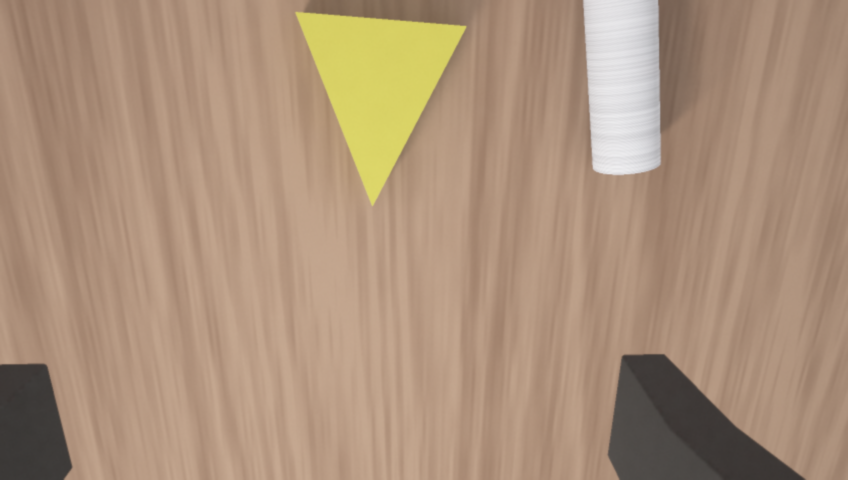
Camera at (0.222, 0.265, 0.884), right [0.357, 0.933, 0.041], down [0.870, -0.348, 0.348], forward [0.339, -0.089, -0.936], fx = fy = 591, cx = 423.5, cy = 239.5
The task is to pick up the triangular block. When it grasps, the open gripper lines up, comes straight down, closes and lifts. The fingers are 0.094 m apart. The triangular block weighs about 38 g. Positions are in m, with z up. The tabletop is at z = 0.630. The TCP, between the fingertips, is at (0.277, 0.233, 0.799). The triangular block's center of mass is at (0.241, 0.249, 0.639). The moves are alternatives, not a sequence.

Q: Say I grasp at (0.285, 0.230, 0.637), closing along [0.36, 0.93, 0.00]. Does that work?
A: Yes

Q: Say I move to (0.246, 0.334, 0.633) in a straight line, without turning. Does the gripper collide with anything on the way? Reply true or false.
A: true

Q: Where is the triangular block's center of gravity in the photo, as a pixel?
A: (379, 83)

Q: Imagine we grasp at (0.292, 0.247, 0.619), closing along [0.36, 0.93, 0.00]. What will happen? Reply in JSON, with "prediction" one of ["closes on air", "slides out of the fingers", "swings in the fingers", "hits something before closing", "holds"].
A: {"prediction": "hits something before closing"}

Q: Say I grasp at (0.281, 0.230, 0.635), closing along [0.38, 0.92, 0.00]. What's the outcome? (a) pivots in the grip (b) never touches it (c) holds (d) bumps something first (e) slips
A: c

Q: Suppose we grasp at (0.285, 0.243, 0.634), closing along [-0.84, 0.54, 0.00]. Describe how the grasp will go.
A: A finger hits the triangular block on the way in.
